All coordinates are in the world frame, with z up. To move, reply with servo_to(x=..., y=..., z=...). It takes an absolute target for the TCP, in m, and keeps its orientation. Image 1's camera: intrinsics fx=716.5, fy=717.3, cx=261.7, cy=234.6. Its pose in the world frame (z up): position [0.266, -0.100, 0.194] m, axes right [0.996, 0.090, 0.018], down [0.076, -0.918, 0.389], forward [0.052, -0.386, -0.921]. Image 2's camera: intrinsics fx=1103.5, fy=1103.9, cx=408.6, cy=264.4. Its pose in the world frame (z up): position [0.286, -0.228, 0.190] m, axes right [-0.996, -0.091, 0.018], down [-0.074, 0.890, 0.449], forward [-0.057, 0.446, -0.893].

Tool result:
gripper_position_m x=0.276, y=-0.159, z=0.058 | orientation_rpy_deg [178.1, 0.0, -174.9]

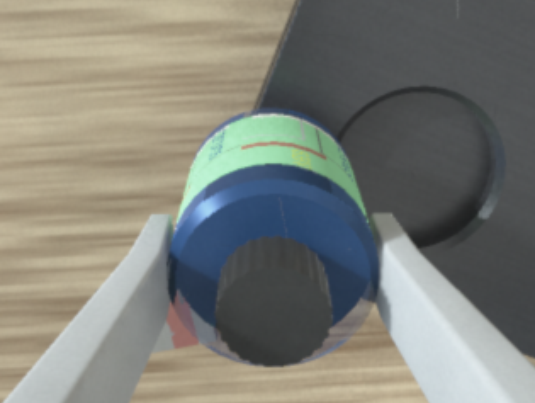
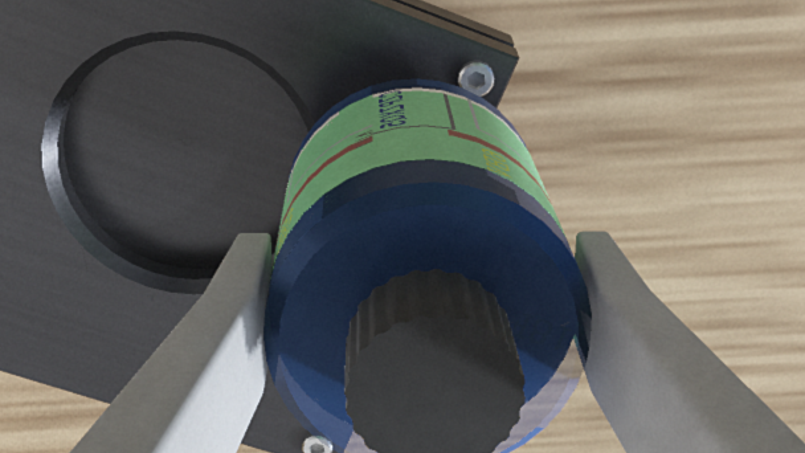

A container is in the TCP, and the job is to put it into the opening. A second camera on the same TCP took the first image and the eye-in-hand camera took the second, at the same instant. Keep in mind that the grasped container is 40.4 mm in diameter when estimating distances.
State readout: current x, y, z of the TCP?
x=0.276, y=-0.159, z=0.058
